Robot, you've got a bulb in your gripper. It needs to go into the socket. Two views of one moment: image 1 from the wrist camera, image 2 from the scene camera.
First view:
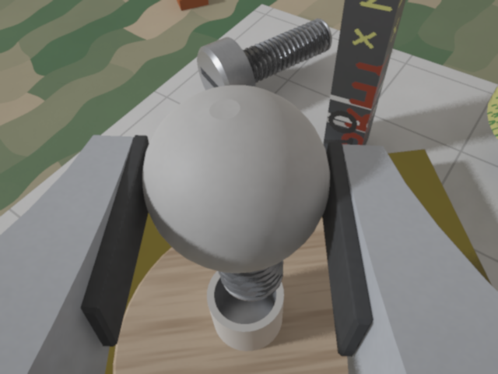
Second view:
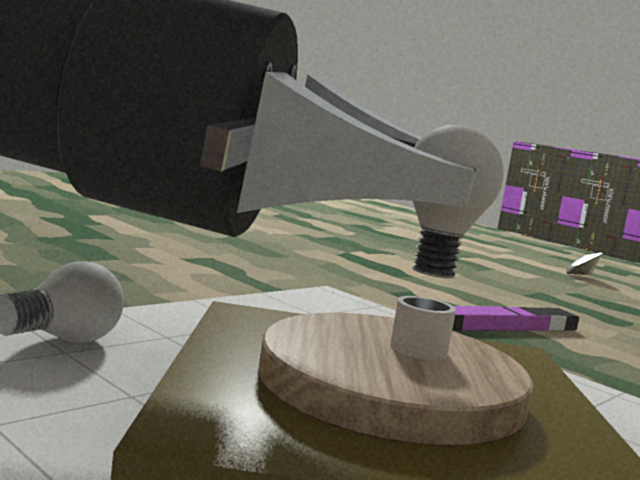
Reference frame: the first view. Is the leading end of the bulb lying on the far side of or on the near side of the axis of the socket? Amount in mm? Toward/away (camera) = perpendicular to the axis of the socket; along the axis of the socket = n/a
Far side, 0.1 mm
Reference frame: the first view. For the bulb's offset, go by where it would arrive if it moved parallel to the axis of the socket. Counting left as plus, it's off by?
-2.0 mm
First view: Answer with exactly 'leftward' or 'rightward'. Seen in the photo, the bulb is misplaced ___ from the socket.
rightward
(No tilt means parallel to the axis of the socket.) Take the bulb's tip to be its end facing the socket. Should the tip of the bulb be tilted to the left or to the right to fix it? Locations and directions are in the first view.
The tip should be tilted to the left.
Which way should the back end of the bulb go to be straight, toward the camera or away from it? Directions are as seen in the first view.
Toward the camera, by 2°.
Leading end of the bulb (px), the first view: (252, 272)
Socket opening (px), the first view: (245, 293)
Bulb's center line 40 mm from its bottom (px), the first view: (229, 140)
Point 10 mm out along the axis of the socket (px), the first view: (243, 274)
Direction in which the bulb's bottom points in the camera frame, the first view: [0.10, 0.62, 0.78]
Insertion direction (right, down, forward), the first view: [0.05, 0.59, 0.80]
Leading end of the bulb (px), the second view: (433, 273)
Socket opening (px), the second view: (426, 304)
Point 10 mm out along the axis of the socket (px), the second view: (431, 273)
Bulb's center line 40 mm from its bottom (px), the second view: (460, 145)
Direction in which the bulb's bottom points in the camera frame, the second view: [-0.18, 0.98, 0.12]
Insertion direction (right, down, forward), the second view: [-0.14, 0.98, 0.16]
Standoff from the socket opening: 10.4 mm
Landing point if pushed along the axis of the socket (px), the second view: (427, 305)
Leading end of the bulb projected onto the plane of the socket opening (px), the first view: (253, 292)
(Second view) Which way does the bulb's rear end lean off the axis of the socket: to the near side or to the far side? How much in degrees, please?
Far side, 3°
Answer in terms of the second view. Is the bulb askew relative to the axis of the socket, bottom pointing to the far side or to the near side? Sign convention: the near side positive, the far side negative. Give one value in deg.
3
